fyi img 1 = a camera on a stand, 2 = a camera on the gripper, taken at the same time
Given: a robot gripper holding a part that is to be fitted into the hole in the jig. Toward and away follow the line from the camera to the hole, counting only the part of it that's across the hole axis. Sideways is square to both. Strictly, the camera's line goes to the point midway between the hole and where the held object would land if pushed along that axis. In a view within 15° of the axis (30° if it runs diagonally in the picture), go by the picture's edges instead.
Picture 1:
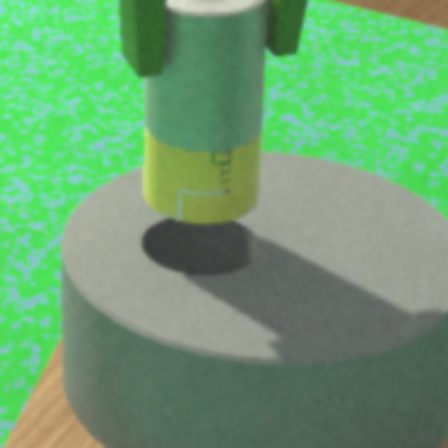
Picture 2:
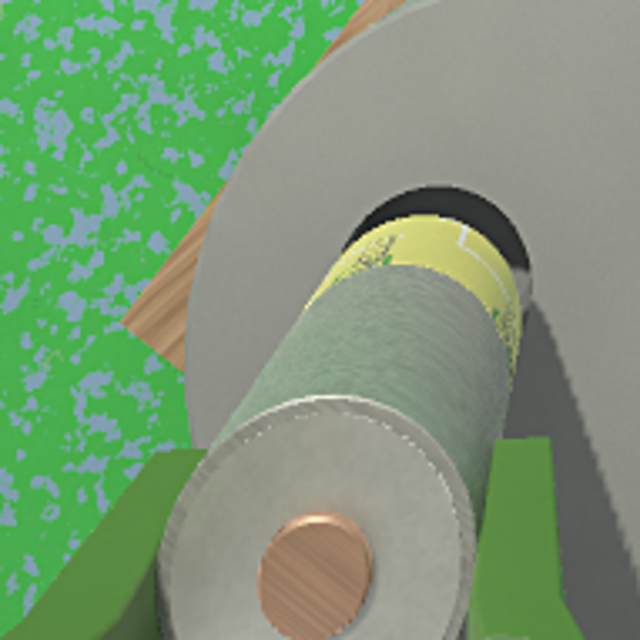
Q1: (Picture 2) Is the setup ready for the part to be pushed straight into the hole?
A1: Yes. It's lined up and straight, so slide it straight in.
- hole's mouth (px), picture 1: [200, 243]
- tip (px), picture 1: [201, 195]
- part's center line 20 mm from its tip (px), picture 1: [203, 116]
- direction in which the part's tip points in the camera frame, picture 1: [0.03, 0.92, 0.40]
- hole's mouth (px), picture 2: [432, 291]
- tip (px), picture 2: [417, 324]
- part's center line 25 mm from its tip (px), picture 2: [378, 421]
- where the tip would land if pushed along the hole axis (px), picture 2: [432, 288]
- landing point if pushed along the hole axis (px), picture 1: [200, 243]
